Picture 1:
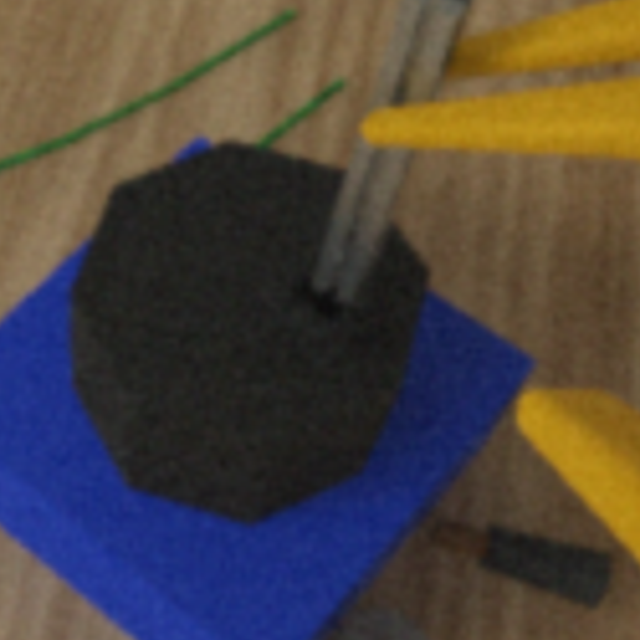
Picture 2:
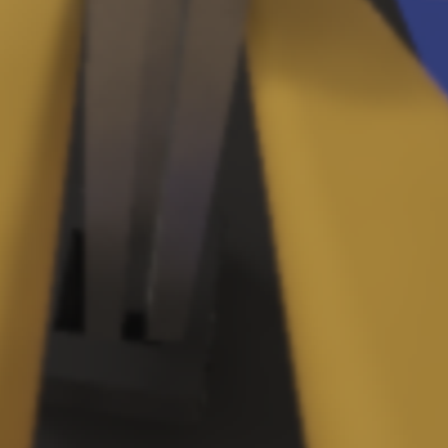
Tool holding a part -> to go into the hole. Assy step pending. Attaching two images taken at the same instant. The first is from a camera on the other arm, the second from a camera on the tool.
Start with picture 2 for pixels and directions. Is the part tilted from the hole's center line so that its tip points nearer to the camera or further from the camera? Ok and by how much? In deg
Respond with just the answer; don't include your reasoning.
0 degrees
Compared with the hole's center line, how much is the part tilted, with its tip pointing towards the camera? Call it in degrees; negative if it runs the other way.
0
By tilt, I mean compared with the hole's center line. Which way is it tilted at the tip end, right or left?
left
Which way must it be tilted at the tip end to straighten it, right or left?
right
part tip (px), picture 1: (340,280)
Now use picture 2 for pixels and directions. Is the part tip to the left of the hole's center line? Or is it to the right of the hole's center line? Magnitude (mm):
right, 2 mm
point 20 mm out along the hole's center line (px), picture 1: (341,242)
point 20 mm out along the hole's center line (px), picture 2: (110,212)
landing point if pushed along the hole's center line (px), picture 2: (133,304)
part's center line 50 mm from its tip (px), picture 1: (392,131)
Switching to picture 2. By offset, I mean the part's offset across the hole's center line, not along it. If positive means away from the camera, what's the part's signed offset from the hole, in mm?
-2 mm
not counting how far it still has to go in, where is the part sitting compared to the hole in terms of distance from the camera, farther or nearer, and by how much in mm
nearer, 2 mm
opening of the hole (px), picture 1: (326,292)
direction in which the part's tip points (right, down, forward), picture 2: [-0.04, 0.54, 0.84]
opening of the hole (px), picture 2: (114,286)
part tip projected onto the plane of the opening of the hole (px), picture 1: (337,289)
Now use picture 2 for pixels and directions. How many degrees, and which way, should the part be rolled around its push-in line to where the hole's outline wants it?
9° clockwise.
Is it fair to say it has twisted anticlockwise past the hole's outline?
Yes
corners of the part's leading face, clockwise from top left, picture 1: (330,255), (370,275), (350,305), (311,285)
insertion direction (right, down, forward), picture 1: [0.00, 0.47, 0.88]
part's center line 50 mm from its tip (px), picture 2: (154,61)
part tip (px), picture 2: (133,291)
